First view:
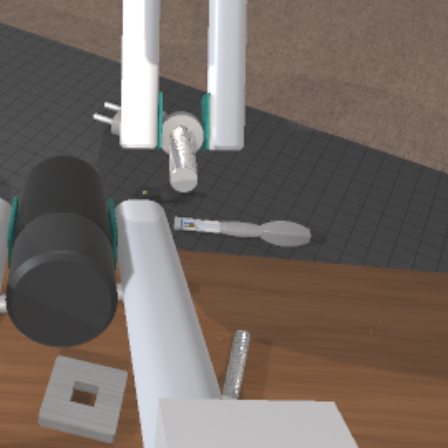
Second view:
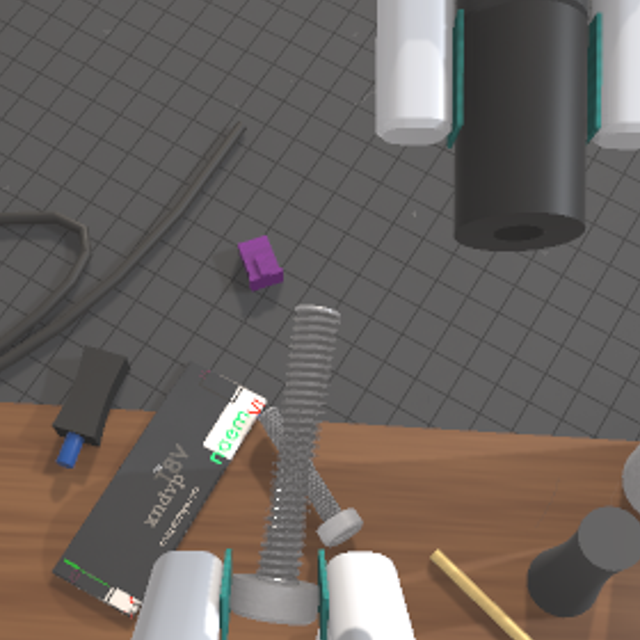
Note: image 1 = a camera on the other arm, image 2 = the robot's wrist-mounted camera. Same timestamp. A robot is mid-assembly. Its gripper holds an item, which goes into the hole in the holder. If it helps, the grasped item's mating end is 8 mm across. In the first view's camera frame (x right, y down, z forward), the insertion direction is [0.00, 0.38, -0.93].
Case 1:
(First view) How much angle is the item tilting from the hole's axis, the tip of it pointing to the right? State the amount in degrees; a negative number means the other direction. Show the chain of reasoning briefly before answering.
Tip at x=183, y=179
50 mm back along its center line: x=180, y=133
If it were straight, that would be at x=161, y=126
The difference has a component of 17.7 px to the right
At about 2.9 px/mm, that's 17.7 / 2.9 = 6.1 mm
Its rear end leans asin(6.1 / 50) = 7° that way, so its tip points to the left
Final answer: -7

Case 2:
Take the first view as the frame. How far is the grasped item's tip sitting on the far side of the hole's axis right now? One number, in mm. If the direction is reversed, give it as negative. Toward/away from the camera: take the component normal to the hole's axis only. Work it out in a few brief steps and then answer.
The first view: tip at x=183, y=179, hole at x=63, y=194
The second view: tip at x=317, y=310, hole at x=518, y=233
Let g be the gap along the axis, d the offset away from the first view's camera, and s the offset to the right in the first view
s ≈ 32.7 mm
In the first view it looks 4.8 mm out along the axis: 0.39 g - 0.9 d + 0.21 s = 4.8
In the second view it looks 10.6 mm out along the axis: 0.96 g + 0.25 d - 0.13 s = 10.6
Solving: g = 13.4 mm, d = 8.1 mm
Final answer: 8.1

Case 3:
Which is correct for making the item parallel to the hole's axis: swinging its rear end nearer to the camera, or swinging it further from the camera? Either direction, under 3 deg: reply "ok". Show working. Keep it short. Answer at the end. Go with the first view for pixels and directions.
Tip at x=183, y=179
50 mm back along its center line: x=180, y=133
If it were straight, that would be at x=161, y=126
The difference has a component of 10.6 px further from the camera
At about 2.72 px/mm, that's 10.6 / 2.72 = 3.9 mm
Its rear end leans asin(3.9 / 50) = 4° that way, so its tip points nearer to the camera
Final answer: nearer

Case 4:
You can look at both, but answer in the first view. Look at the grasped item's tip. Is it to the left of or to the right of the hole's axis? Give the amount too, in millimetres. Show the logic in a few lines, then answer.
Tip at x=183, y=179, hole at x=63, y=194
Gap along the axis ≈ 13.4 mm
Pushed straight in, it lands at x=191, y=198
Its miss has a component of 124.8 px to the right
Scale that way ≈ 3.82 px/mm
Offset = 124.8 / 3.82 = 32.7 mm
Final answer: right, 32.7 mm

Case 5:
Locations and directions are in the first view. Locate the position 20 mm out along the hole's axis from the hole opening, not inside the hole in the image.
x=64, y=167

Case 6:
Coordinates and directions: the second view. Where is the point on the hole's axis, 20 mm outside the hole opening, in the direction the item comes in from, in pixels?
x=517, y=352

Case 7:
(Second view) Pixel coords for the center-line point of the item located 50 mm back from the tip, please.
x=273, y=602

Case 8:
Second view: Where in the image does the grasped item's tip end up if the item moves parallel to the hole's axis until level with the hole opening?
x=318, y=230

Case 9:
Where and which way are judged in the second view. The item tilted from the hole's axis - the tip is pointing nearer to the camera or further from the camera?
nearer
